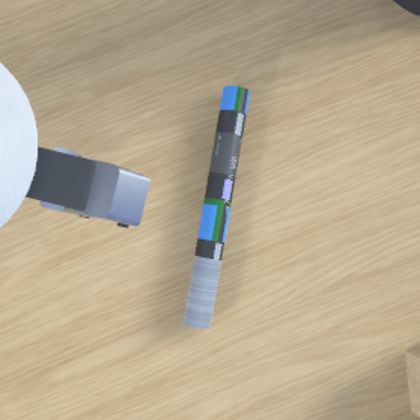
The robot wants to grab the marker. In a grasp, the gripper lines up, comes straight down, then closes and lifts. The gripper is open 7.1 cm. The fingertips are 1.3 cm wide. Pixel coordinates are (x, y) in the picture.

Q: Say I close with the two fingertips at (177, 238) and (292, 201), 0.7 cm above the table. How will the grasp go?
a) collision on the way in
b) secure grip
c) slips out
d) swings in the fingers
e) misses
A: b
